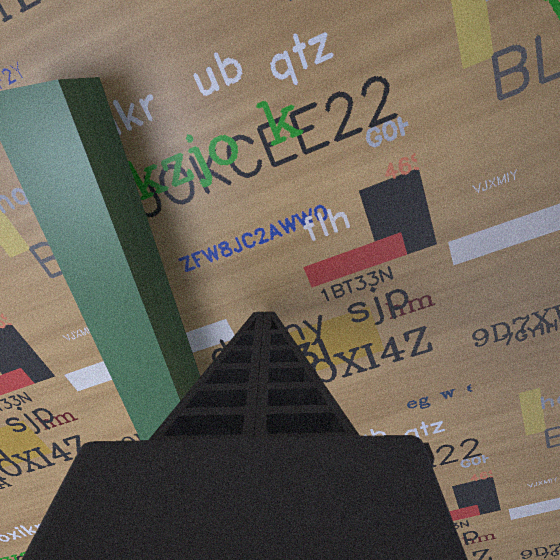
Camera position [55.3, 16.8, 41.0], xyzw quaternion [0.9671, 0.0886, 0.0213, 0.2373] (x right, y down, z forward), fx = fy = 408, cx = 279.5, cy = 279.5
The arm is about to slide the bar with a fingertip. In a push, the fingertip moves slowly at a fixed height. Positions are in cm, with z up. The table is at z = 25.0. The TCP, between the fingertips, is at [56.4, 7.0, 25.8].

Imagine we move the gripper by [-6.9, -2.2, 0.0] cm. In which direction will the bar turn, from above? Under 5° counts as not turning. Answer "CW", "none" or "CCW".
CW
